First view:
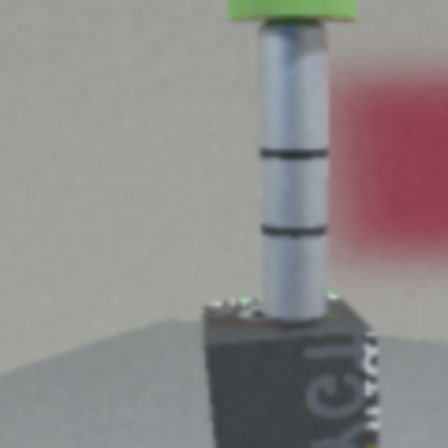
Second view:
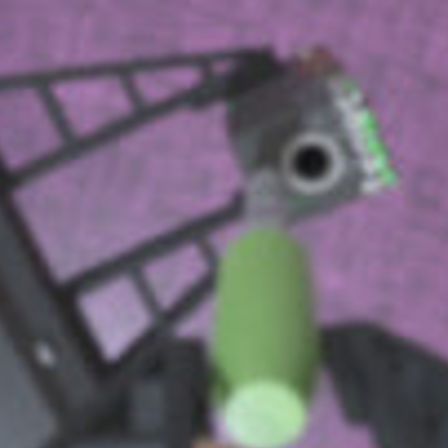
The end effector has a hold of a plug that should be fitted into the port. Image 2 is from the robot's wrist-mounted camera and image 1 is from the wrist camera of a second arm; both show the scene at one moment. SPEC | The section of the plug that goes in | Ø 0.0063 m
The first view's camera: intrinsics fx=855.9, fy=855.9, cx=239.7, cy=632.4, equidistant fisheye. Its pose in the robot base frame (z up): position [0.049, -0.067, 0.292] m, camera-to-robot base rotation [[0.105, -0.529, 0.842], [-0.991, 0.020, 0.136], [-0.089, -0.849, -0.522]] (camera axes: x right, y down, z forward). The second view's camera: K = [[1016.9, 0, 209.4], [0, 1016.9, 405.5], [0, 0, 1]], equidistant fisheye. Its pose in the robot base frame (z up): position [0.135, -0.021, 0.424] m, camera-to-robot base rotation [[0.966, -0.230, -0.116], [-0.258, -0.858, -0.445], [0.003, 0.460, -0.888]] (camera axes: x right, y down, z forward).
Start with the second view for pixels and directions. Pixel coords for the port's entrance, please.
[312, 163]
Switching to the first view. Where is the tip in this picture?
[294, 319]
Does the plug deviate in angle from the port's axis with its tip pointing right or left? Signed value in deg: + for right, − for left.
-4
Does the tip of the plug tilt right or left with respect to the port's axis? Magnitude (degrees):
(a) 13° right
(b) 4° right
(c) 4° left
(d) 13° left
c
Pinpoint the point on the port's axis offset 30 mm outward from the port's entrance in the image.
[256, 38]
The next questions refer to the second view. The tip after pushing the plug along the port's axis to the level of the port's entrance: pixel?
[268, 186]
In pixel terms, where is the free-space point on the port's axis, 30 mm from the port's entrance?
[335, 221]
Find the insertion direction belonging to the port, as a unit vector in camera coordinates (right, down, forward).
[0.00, -0.46, 0.89]
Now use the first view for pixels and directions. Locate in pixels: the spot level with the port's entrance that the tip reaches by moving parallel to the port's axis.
[294, 323]
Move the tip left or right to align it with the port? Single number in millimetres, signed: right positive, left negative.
-1
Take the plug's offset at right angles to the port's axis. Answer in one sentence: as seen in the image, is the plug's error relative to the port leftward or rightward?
Its error is rightward.
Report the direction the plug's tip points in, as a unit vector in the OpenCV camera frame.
[0.02, 0.80, 0.60]
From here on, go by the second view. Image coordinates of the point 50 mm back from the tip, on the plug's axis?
[266, 350]
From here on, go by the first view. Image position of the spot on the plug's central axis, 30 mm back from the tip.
[292, 19]
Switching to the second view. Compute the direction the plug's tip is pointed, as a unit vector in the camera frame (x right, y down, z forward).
[0.06, -0.54, 0.84]
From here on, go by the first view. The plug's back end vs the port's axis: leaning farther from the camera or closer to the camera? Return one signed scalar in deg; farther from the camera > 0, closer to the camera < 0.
-5
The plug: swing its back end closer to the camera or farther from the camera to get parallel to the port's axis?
farther
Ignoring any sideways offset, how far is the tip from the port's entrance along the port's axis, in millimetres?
0 mm
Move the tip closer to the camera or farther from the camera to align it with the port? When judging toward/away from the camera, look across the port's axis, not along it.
farther
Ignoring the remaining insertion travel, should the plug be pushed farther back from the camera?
Yes.
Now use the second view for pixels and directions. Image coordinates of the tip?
[268, 187]
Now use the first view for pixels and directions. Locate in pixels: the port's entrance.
[279, 311]
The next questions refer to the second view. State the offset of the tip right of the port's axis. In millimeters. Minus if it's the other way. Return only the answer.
-7
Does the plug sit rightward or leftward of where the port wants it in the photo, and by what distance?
Leftward, 7 mm
